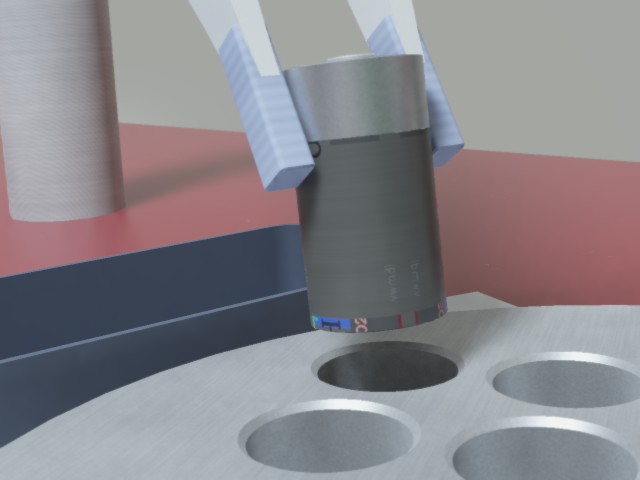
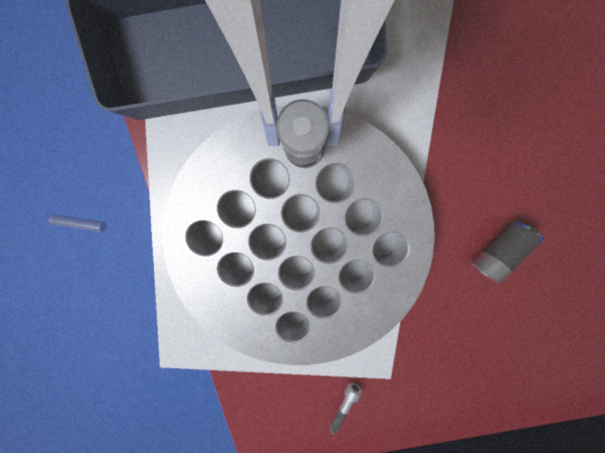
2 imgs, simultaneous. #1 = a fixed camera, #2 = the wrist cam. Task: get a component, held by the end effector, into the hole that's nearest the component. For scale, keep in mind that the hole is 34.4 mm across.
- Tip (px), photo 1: [378, 317]
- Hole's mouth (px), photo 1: [387, 364]
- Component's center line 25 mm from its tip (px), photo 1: [368, 214]
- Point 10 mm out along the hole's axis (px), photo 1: [385, 325]
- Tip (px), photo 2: [302, 145]
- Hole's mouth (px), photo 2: [304, 147]
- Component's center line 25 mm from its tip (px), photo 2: [302, 139]
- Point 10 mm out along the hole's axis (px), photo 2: [305, 146]
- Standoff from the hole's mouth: 12.3 mm
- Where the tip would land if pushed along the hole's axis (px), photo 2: [302, 146]
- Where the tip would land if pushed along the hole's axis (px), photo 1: [380, 366]
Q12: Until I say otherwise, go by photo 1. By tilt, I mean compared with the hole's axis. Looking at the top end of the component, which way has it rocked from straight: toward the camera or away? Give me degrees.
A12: Away from the camera, 5°
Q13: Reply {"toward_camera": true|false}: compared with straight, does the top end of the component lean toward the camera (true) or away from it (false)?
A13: {"toward_camera": false}
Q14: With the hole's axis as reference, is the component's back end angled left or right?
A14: Left
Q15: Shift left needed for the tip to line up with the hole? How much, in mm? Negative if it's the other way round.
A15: -1.6
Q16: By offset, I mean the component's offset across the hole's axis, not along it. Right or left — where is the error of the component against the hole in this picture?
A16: Left
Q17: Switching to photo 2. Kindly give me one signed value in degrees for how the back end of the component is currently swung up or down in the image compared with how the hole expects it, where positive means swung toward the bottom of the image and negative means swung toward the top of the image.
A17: -6°
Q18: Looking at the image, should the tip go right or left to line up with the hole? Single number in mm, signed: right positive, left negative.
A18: 1.9
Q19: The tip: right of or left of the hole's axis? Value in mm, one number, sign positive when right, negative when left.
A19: -1.9
